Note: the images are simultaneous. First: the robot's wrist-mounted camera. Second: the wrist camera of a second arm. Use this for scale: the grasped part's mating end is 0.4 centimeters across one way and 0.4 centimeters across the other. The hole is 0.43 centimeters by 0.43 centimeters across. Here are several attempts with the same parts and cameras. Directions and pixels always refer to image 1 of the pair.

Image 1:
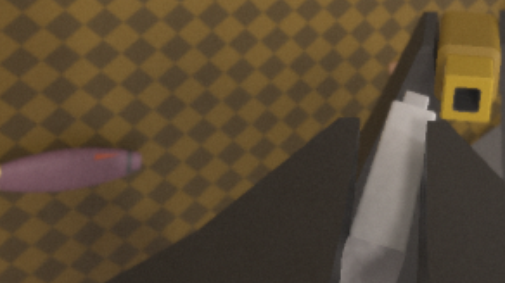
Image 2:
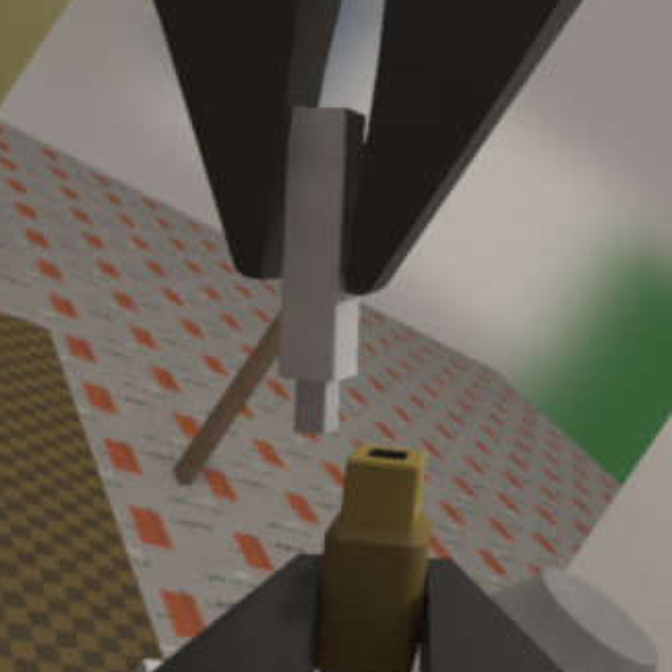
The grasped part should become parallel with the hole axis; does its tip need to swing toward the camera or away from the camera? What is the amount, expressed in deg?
0°
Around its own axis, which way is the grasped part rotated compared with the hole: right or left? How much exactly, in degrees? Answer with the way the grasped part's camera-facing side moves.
right, 12°
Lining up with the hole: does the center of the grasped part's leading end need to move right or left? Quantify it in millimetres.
right, 8.6 mm
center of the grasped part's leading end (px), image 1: (414, 103)
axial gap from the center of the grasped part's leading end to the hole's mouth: 1.9 mm

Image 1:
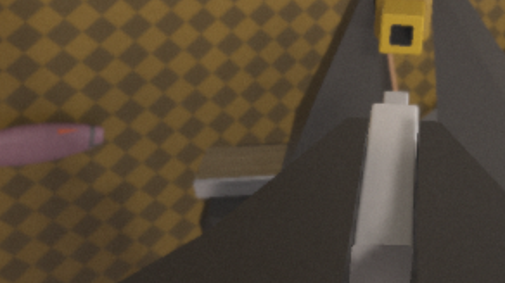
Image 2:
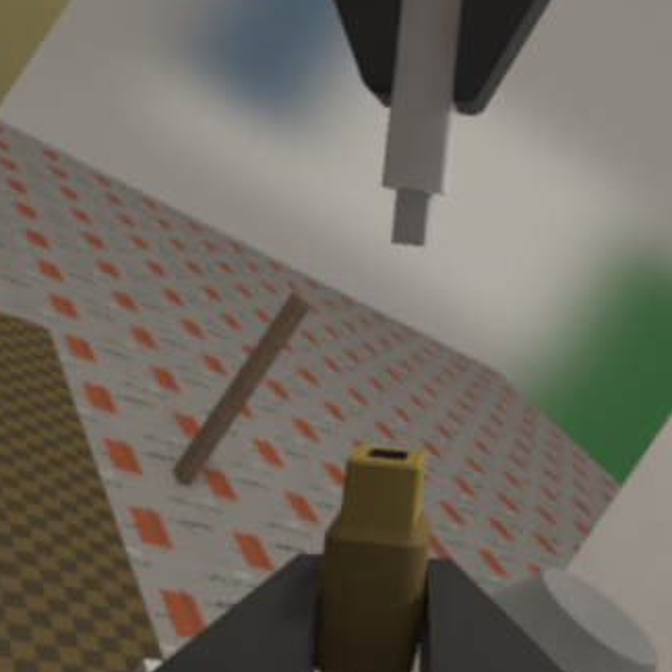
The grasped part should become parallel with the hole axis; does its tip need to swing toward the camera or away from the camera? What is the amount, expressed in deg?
0°
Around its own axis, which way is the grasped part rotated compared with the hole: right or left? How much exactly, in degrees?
0°
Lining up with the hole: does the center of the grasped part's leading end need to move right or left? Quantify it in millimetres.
0.0 mm
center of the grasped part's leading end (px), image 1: (395, 102)
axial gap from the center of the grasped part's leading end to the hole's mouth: 24.3 mm

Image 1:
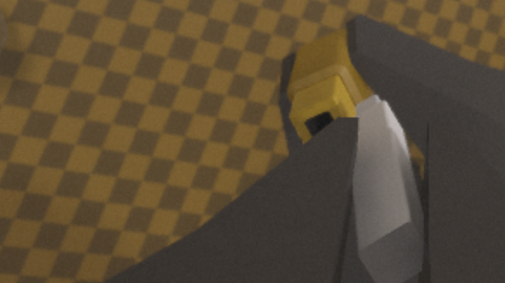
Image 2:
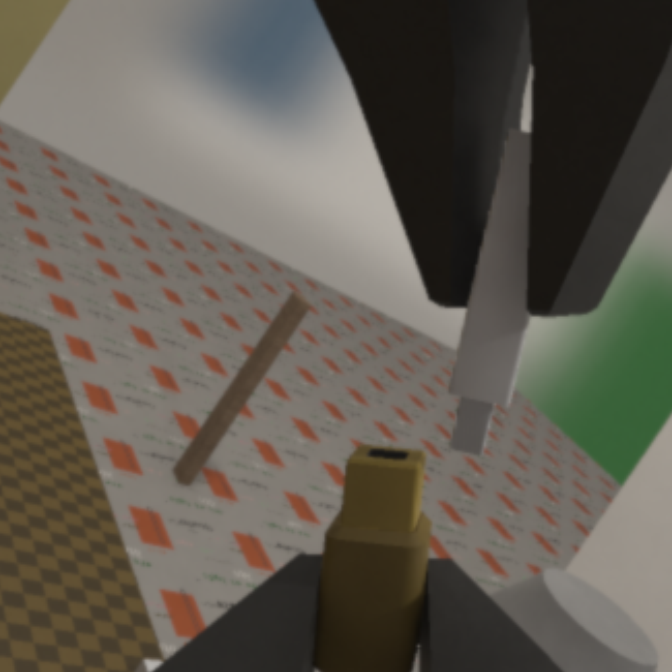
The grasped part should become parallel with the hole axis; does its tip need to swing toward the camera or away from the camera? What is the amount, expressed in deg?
toward, 4°
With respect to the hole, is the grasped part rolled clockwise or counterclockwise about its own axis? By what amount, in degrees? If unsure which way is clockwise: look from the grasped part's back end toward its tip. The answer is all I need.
counterclockwise, 3°
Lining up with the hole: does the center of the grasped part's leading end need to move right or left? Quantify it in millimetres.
left, 7.5 mm
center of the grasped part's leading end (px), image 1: (370, 108)
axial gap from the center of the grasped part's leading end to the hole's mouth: 1.5 mm

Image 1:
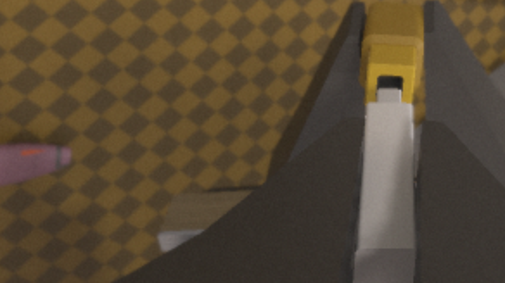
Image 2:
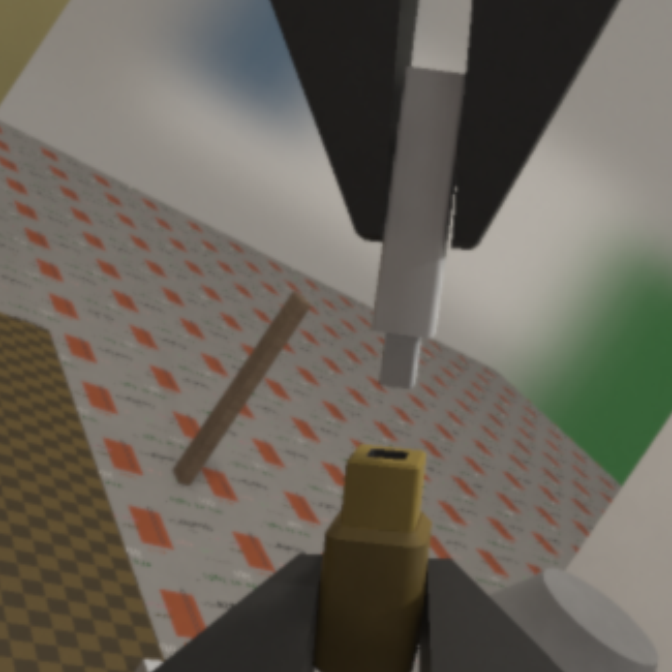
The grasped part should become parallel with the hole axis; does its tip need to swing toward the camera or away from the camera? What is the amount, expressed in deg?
away, 1°
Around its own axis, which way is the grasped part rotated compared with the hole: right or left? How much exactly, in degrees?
left, 1°
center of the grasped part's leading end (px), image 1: (388, 99)
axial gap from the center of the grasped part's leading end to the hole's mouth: 7.7 mm

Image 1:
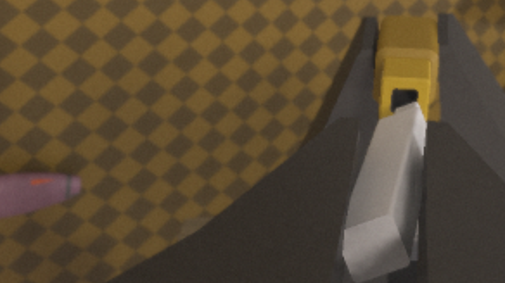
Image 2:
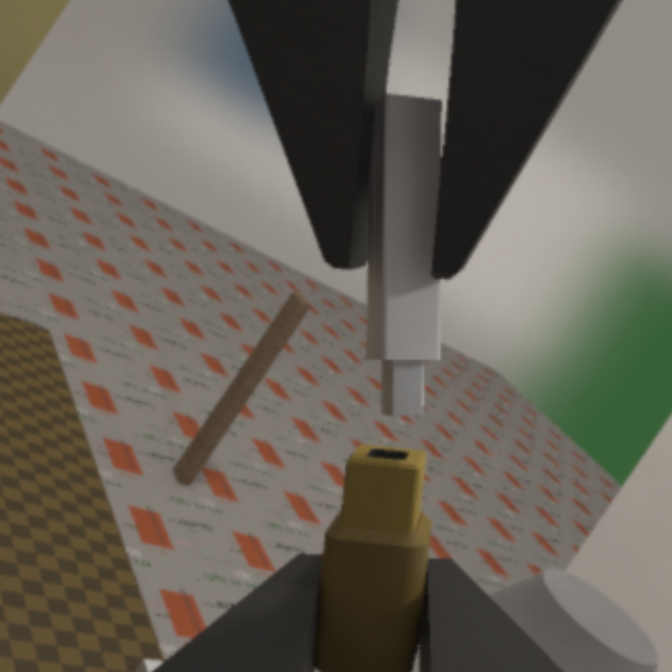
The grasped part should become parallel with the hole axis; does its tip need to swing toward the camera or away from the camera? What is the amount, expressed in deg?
toward, 6°
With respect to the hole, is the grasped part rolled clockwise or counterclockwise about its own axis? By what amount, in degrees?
counterclockwise, 26°
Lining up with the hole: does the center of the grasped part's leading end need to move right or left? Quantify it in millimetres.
left, 1.1 mm
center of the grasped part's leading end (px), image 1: (410, 115)
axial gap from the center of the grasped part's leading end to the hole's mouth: 4.7 mm

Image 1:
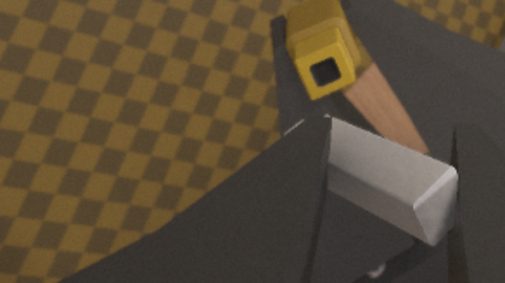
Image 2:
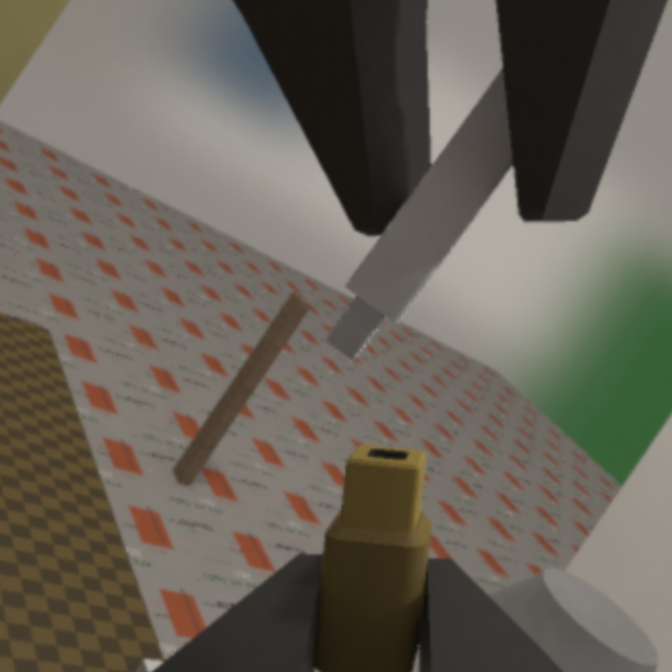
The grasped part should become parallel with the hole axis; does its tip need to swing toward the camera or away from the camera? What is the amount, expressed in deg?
toward, 11°
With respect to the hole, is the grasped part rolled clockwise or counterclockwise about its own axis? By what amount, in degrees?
counterclockwise, 2°
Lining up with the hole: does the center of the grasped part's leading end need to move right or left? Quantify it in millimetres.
right, 4.9 mm
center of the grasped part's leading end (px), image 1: (297, 136)
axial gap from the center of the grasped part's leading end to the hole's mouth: 12.0 mm
